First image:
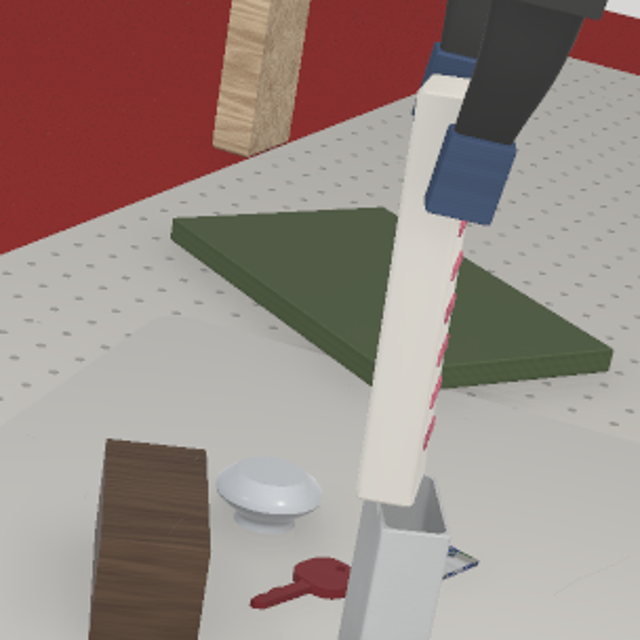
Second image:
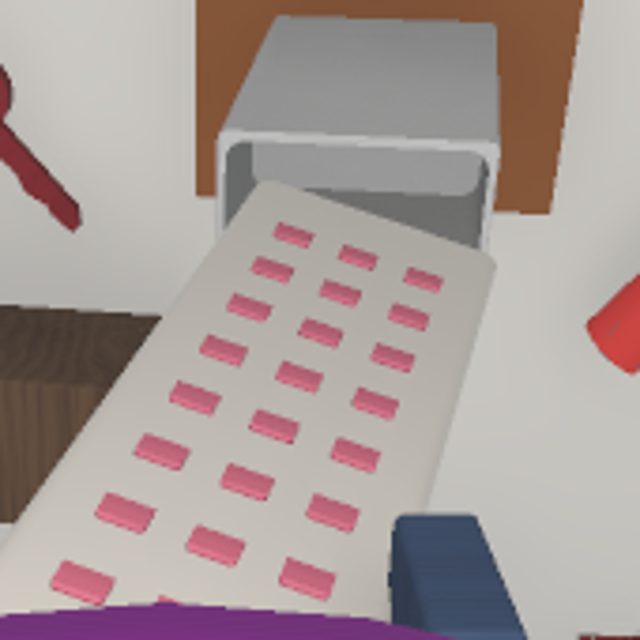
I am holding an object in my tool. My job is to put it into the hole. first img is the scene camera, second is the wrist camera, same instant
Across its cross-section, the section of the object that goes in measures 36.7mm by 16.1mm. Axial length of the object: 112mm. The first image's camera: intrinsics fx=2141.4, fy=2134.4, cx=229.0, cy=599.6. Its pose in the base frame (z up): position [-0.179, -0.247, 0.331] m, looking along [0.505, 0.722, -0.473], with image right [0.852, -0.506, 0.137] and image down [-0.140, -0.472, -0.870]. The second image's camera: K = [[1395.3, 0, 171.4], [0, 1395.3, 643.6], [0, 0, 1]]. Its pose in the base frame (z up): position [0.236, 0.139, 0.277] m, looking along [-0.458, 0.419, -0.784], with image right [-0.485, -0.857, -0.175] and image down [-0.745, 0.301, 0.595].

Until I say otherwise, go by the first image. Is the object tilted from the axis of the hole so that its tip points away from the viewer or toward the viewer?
Toward

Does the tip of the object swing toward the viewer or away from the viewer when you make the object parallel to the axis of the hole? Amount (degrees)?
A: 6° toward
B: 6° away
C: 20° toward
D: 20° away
B

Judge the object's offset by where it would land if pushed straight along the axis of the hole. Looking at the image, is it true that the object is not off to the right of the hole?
Yes

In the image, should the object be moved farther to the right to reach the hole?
Yes

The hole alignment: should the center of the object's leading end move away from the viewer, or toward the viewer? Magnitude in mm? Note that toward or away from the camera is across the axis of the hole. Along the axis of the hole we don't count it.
Away, 3.6 mm

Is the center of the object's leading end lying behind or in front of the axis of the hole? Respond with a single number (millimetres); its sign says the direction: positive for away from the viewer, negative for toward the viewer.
-3.6

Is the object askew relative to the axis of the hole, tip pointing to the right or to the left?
Right

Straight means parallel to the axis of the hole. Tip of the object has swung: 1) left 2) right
2

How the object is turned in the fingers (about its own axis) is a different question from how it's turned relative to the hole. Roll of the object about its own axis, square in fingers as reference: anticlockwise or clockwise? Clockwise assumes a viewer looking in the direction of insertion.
Clockwise

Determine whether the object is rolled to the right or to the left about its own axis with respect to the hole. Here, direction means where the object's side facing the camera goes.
Left

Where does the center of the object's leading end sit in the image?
(390, 484)

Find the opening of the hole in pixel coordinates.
(409, 501)

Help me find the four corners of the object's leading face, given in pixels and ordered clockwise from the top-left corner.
(372, 462), (422, 471), (409, 508), (356, 498)

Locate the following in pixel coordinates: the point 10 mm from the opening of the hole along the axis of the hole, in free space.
(415, 470)

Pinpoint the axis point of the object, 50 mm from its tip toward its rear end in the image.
(418, 313)

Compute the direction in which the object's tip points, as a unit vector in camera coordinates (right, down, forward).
[-0.12, 0.92, 0.37]

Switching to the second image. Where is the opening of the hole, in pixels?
(352, 205)

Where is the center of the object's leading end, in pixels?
(362, 265)

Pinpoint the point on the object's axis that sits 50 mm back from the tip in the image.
(285, 425)

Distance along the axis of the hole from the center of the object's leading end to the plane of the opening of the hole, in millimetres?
5.7 mm

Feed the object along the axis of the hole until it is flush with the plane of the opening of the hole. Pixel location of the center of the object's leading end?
(365, 251)

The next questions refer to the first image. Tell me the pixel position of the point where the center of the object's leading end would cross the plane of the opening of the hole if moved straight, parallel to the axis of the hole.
(387, 502)
